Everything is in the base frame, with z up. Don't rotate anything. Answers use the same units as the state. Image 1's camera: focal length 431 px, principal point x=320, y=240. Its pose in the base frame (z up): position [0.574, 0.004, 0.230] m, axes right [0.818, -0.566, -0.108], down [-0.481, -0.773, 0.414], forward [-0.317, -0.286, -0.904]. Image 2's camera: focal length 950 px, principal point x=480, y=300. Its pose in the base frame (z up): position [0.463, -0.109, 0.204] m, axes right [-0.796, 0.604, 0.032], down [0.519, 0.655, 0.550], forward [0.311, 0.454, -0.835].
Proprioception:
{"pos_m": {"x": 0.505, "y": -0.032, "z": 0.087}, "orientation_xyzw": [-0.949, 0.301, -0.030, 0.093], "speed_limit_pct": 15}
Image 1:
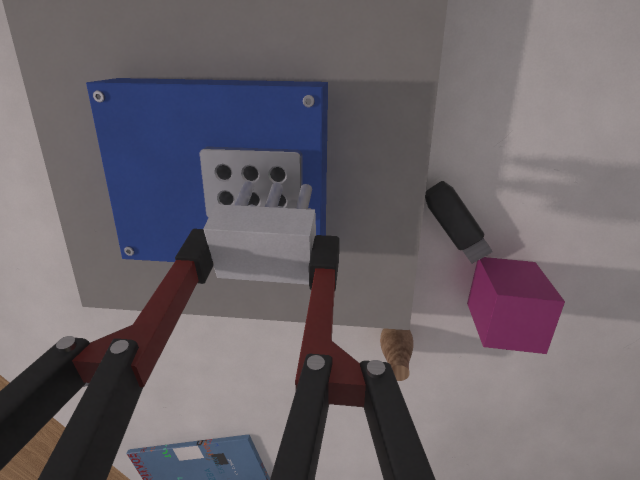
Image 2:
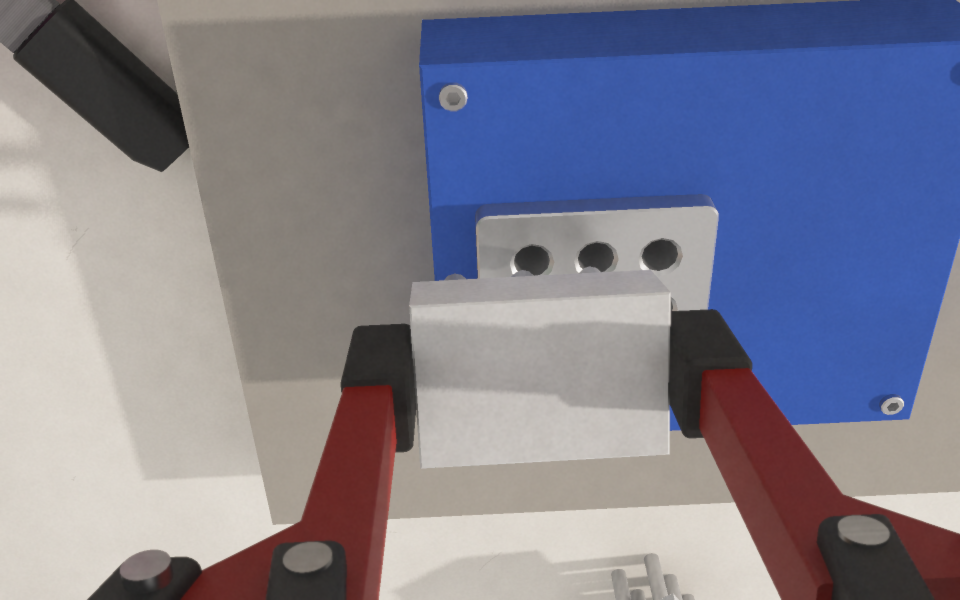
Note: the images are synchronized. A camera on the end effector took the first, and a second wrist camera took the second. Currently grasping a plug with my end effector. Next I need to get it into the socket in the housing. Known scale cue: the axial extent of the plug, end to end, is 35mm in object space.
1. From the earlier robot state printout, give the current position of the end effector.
{"x": 0.505, "y": -0.032, "z": 0.087}

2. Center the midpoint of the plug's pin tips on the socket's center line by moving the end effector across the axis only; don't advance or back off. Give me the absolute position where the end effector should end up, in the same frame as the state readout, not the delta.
{"x": 0.494, "y": -0.023, "z": 0.087}

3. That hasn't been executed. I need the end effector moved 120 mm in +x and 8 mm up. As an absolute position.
{"x": 0.625, "y": -0.032, "z": 0.095}
